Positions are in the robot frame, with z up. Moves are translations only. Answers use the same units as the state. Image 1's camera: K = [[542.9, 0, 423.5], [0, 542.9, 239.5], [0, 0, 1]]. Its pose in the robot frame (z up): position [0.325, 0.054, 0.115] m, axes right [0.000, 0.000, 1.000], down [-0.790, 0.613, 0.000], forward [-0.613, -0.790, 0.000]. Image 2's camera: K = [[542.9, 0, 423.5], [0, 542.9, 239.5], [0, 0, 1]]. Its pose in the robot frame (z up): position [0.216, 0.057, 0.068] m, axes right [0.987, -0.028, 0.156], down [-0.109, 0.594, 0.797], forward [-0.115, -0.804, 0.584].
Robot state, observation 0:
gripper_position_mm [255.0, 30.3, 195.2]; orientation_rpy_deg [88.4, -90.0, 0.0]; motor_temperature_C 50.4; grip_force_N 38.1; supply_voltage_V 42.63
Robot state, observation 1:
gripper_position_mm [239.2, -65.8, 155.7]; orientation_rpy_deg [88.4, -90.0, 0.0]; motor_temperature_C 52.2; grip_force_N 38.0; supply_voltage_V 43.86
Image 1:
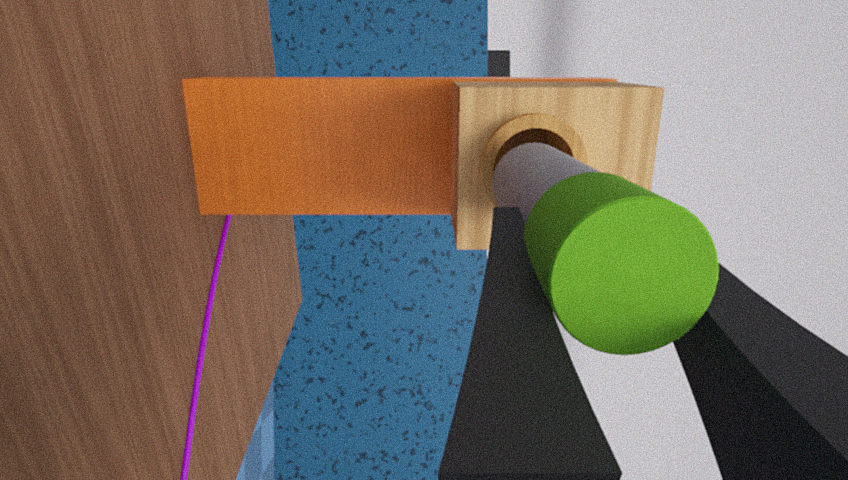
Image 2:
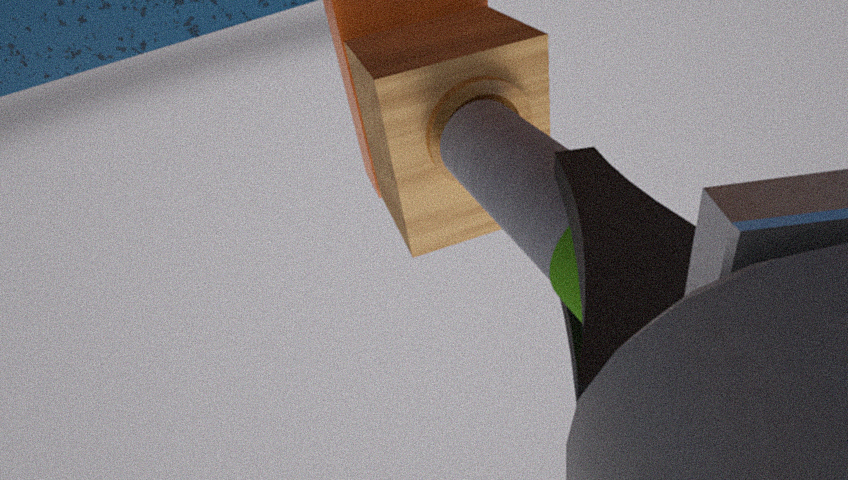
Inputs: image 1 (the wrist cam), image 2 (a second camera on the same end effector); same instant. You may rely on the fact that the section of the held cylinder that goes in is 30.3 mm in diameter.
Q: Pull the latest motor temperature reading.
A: 52.2 C

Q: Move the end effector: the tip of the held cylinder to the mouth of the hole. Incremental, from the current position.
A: [2.3, -6.0, 1.7]

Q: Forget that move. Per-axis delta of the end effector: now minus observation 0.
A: [-15.8, -96.1, -39.5]
